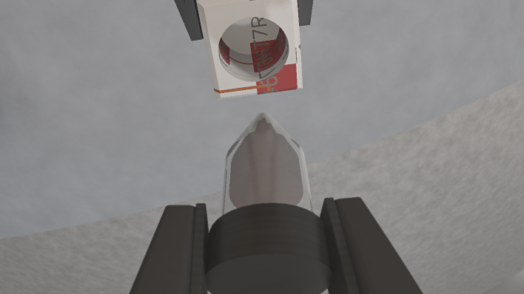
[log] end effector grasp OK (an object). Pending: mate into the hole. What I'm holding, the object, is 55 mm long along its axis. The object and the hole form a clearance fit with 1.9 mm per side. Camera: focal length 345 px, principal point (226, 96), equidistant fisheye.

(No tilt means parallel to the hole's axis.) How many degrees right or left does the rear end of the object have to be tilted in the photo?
4° right.

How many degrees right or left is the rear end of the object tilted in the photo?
4° left.

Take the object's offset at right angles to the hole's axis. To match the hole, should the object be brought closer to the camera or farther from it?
Closer

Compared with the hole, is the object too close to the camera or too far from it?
Too far

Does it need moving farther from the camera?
No.
